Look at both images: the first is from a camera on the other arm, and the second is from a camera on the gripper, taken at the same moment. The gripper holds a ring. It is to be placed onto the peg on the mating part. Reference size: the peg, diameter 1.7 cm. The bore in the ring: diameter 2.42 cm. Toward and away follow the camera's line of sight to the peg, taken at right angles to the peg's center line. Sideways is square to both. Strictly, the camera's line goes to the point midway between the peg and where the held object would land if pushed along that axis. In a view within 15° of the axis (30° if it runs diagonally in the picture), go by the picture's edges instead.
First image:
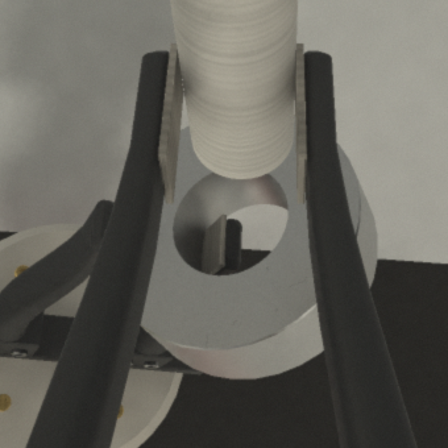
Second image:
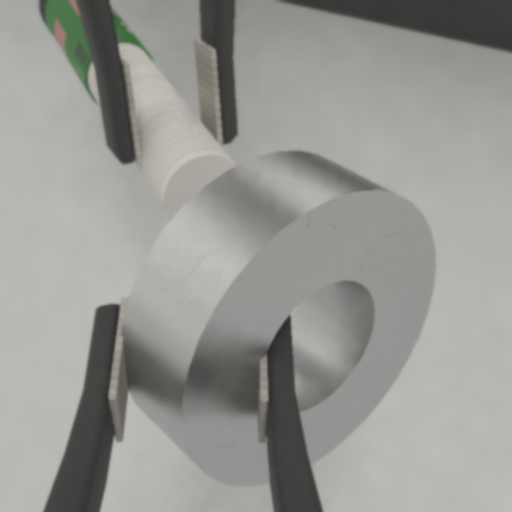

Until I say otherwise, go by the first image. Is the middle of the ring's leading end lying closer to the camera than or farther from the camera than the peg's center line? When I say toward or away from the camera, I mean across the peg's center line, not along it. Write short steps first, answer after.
The first image: leading end at x=229, y=218, peg at x=242, y=134
The second image: leading end at x=252, y=300, peg at x=204, y=193
Let g be the gap along the axis, d the offset away from the first image's camera, and s the offset to the right in the first image
s ≈ -3.6 mm
In the first image it looks 16.6 mm out along the axis: 0.52 g - 0.85 d - 0.02 s = 16.6
In the second image it looks 19.4 mm out along the axis: 0.58 g + 0.68 d + 0.45 s = 19.4
Solving: g = 34.4 mm, d = 1.6 mm
Final answer: Farther
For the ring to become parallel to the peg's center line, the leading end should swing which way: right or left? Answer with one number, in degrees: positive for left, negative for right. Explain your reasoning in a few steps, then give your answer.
Leading end at x=229, y=218
10 mm back along its center line: x=245, y=240
If it were straight, that would be at x=231, y=239
The difference has a component of 13.4 px right
At about 4.82 px/mm, that's 13.4 / 4.82 = 2.8 mm
Its tail end leans asin(2.8 / 10) = 16° that way, so its leading end points left
Final answer: -16
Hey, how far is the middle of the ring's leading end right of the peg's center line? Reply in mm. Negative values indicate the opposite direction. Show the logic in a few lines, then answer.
Leading end at x=229, y=218, peg at x=242, y=134
Gap along the axis ≈ 34.4 mm
Pushed straight on, it lands at x=220, y=128
Its miss has a component of 21.3 px left
Scale that way ≈ 6.0 px/mm
Offset = 21.3 / 6.0 = 3.6 mm
Final answer: -3.6
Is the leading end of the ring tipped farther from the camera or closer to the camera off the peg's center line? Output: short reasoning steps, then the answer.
Leading end at x=229, y=218
10 mm back along its center line: x=245, y=240
If it were straight, that would be at x=231, y=239
The difference has a component of 2.7 px closer to the camera
At about 4.43 px/mm, that's 2.7 / 4.43 = 0.6 mm
Its tail end leans asin(0.6 / 10) = 3° that way, so its leading end points farther from the camera
Final answer: Farther
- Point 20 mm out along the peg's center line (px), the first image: x=246, y=190
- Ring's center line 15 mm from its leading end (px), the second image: x=311, y=343
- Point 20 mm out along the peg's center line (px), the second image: x=241, y=246
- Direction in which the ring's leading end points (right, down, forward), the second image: [-0.61, -0.50, 0.62]
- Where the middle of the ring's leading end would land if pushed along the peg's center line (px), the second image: x=187, y=202
